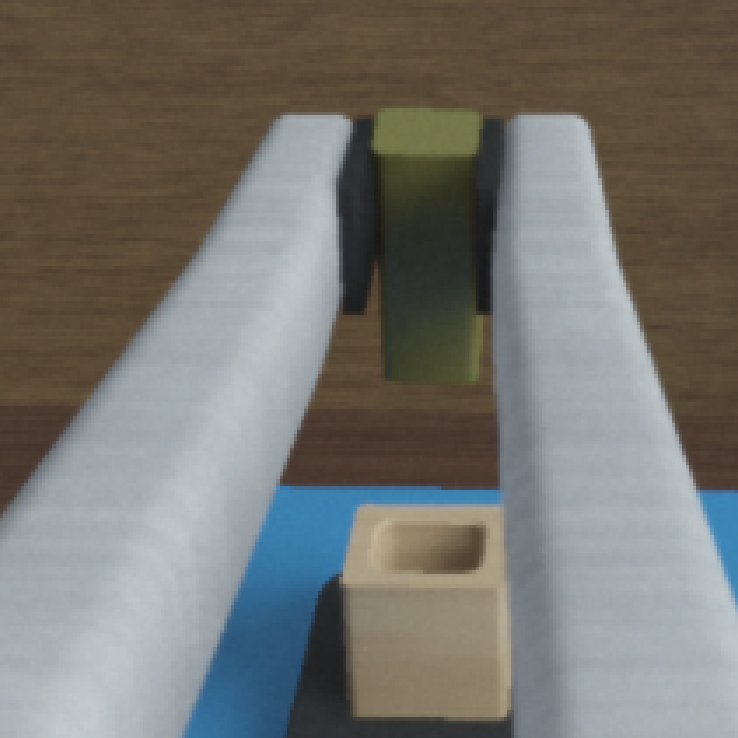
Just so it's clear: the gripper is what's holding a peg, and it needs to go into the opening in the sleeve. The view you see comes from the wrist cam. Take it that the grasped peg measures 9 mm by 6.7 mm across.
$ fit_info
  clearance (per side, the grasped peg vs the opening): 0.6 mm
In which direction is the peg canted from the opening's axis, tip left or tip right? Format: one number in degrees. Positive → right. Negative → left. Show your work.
Tip at (432, 358)
20 mm back along its center line: (428, 192)
If it were straight, that would be at (425, 166)
The difference has a component of 2.0 px right
At about 11.24 px/mm, that's 2.0 / 11.24 = 0.2 mm
Its rear end leans asin(0.2 / 20) = 1° that way, so its tip points left
Answer: -1
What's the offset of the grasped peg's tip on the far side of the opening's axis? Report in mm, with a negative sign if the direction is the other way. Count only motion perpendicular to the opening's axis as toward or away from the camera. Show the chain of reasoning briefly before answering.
Tip at (432, 358), opening at (428, 544)
Gap along the axis ≈ 17.0 mm
Pushed straight in, it lands at (437, 507)
Its miss has a component of 36.3 px away from the camera
Scale that way ≈ 6.08 px/mm
Offset = 36.3 / 6.08 = 6.0 mm
Answer: 6.0
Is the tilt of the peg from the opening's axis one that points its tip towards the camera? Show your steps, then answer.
Tip at (432, 358)
20 mm back along its center line: (428, 192)
If it were straight, that would be at (425, 166)
The difference has a component of 21.2 px towards the camera
At about 4.7 px/mm, that's 21.2 / 4.7 = 4.5 mm
Its rear end leans asin(4.5 / 20) = 13° that way, so its tip points away from the camera
Answer: no
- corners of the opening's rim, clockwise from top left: (380, 519), (484, 520), (479, 570), (370, 569)
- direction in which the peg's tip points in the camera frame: [-0.03, 0.80, 0.60]
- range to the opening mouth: 18.1 cm
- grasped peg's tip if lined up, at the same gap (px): (422, 391)
